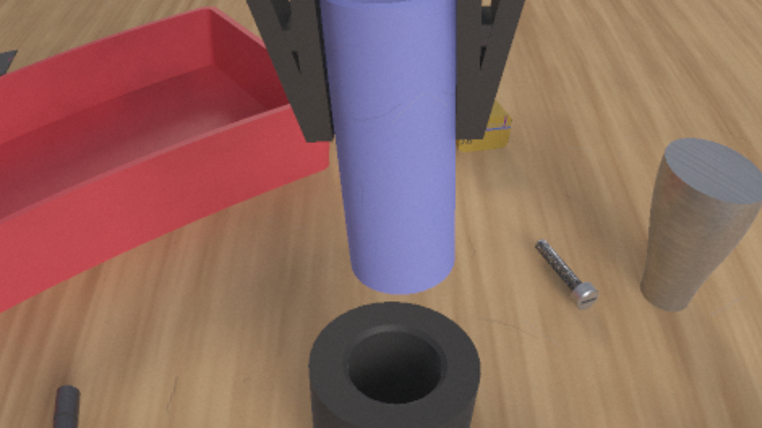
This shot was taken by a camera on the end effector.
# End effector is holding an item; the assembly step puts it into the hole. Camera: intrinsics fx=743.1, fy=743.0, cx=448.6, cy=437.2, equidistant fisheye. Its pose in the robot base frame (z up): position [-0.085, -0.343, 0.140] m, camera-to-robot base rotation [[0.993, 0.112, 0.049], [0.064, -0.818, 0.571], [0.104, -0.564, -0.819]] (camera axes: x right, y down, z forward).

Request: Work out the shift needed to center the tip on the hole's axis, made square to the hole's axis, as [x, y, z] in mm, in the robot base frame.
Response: [0.2, -1.1, 0.0]
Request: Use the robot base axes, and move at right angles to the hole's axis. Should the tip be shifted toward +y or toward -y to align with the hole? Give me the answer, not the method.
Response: -y
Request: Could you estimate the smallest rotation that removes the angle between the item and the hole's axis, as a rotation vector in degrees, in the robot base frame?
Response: [-1, 6, 0]
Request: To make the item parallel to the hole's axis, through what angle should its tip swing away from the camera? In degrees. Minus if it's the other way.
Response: -1
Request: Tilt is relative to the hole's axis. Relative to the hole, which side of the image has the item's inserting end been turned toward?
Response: Right
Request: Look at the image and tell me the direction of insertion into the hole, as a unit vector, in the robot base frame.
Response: [0.00, 0.00, -1.00]
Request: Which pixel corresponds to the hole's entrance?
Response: [395, 363]
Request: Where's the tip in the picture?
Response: [402, 258]
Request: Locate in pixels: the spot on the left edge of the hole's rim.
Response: [347, 359]
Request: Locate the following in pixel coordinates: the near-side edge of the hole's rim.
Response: [392, 400]
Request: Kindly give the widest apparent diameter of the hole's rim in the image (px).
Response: 95
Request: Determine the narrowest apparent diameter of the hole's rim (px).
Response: 72
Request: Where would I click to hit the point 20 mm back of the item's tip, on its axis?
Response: [397, 163]
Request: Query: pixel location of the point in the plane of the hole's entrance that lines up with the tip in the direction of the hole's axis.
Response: [394, 358]
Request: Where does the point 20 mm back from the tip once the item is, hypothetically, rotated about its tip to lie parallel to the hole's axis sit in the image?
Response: [410, 163]
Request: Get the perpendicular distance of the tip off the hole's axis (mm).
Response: 1
